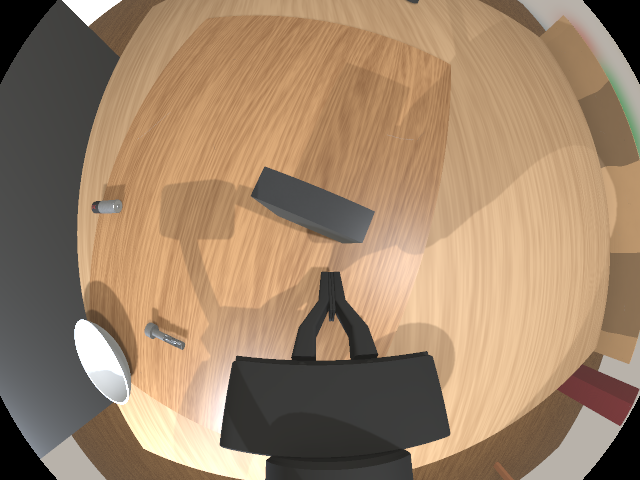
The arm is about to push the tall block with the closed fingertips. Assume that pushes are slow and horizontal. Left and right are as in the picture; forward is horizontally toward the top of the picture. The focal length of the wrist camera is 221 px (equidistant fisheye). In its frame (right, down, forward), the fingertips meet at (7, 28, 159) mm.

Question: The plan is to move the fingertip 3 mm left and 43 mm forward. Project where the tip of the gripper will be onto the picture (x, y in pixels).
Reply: (325, 218)

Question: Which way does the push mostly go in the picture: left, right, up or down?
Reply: up

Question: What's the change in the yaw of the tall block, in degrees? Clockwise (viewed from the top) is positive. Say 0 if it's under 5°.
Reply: -32

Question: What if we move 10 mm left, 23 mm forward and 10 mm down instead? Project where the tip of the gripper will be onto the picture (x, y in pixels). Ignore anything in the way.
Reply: (316, 246)

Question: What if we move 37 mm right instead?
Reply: (379, 277)
